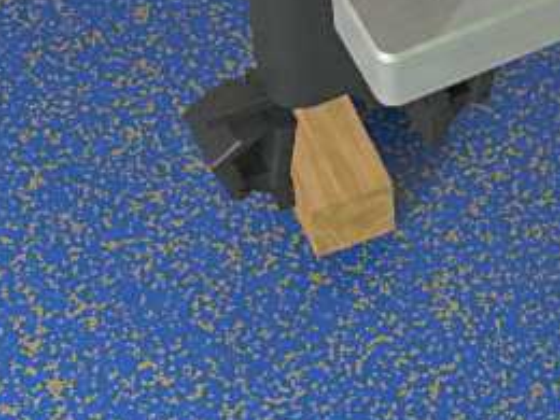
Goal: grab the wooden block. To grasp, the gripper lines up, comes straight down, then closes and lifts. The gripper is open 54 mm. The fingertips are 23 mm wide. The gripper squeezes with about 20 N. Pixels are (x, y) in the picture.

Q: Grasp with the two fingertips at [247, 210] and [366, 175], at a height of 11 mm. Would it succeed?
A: No
